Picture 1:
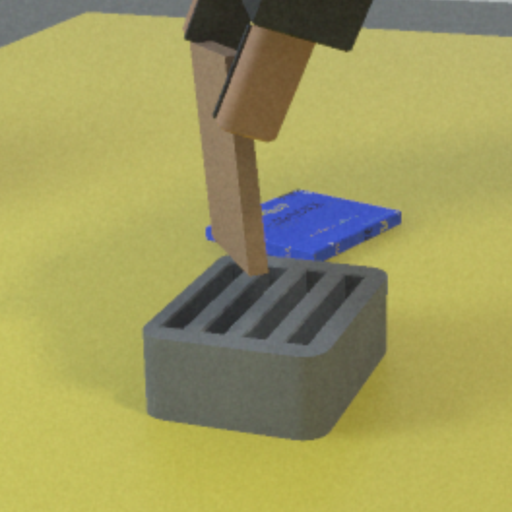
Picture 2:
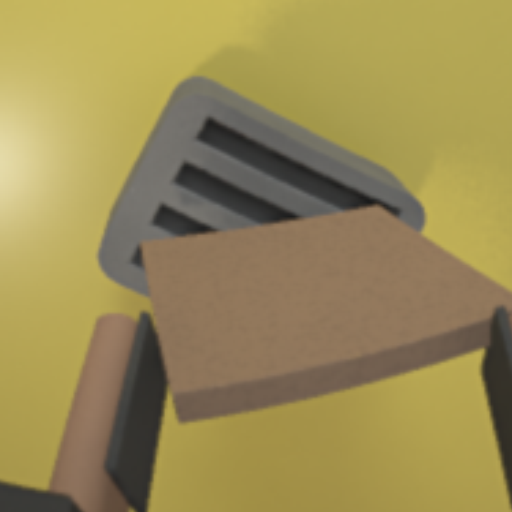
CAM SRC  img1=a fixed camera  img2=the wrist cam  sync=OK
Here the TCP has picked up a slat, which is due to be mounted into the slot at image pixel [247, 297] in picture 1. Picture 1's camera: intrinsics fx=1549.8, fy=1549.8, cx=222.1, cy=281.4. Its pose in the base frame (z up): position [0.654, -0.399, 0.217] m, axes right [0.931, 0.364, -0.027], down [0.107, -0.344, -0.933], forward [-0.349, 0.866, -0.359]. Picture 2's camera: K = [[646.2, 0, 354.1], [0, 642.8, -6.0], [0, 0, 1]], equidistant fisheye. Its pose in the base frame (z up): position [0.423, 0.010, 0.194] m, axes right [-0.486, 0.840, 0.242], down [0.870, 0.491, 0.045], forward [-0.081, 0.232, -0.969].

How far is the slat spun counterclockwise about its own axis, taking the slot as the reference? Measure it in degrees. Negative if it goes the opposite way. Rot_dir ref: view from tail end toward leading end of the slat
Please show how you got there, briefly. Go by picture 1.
Across its leading end, its midline runs from (229, 256) to (248, 253)
Matched to the slot, that would run from (230, 254) to (247, 254)
So it's rolled about 33° counterclockwise
So: +33

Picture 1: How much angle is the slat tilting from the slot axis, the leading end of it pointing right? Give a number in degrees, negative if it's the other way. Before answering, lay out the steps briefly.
Leading end at (238, 254)
50 mm back along its center line: (222, 107)
If it were straight, that would be at (235, 110)
The difference has a component of 12.9 px left
At about 3.05 px/mm, that's 12.9 / 3.05 = 4.2 mm
Its tail end leans asin(4.2 / 50) = 5° that way, so its leading end points right
So: +5

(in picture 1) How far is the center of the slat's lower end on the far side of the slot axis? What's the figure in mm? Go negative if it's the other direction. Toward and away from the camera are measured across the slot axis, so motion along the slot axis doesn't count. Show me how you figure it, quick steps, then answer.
Picture 1: leading end at (238, 254), slot at (247, 297)
Picture 2: leading end at (264, 236), slot at (279, 221)
Let g be the gap along the axis, d the offset away from picture 1's camera, and s the offset to the right in picture 1
s ≈ -2.5 mm
In picture 1 it looks 14.5 mm out along the axis: 0.93 g + 0.37 d = 14.5
In picture 2 it looks -5.0 mm across the axis (right is positive): 0.91 d - 0.42 s = -5.0
Solving: g = 18.2 mm, d = -6.6 mm
So: -6.6

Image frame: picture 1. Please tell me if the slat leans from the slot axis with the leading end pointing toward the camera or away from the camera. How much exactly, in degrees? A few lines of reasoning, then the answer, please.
If it were straight, the slat would be seen about 70° from end-on
It's seen about 77° from end-on
Its tail end leans 77 - 70 = 7° away from the camera, so its leading end points toward the camera
So: 7° toward
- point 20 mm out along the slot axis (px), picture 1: (246, 242)
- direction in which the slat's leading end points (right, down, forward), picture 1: [0.11, 0.96, 0.24]
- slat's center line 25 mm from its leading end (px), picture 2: (291, 272)
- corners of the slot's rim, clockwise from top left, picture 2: (184, 161), (379, 251), (367, 270), (172, 183)
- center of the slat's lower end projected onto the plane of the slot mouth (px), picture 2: (257, 211)
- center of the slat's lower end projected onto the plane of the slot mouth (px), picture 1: (240, 304)
